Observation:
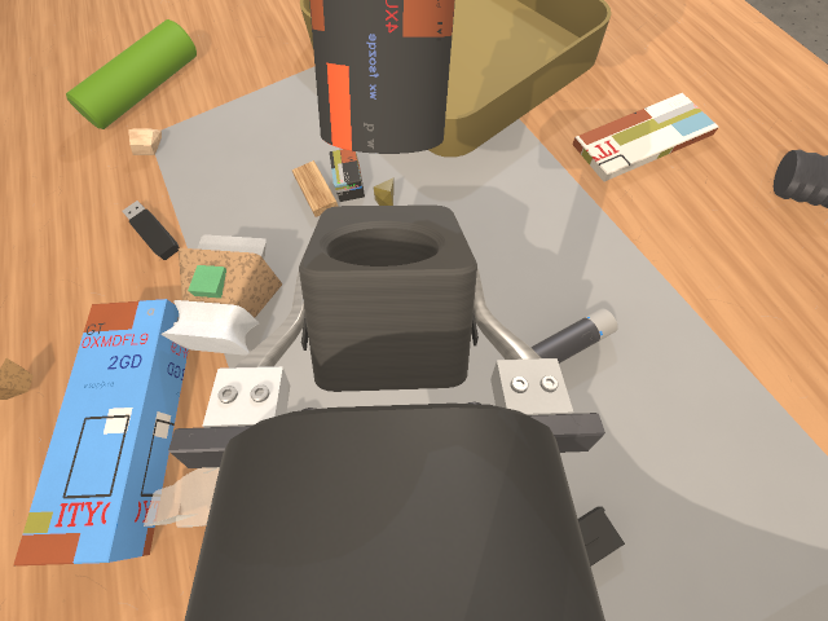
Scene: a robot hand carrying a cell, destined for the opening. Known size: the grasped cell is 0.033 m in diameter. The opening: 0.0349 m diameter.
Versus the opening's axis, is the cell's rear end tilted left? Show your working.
Leading end at (382, 137)
20 mm back along its center line: (382, 50)
If it were straight, that would be at (380, 50)
The difference has a component of 2.3 px right
At about 4.09 px/mm, that's 2.3 / 4.09 = 0.6 mm
Its rear end leans asin(0.6 / 20) = 2° that way, so its leading end points left
So: No
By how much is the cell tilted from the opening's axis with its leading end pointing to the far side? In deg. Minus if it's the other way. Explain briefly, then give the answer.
If it were straight, the cell would be seen about 82° from end-on
It's seen about 76° from end-on
Its rear end leans 82 - 76 = 6° to the near side, so its leading end points to the far side
So: +6
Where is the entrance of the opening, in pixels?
(382, 240)
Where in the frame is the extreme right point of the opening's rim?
(438, 239)
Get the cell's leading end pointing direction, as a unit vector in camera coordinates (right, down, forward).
[-0.04, 0.81, 0.59]
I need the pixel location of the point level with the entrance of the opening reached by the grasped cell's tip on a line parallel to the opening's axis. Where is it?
(385, 243)
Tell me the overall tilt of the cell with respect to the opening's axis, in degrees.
6°
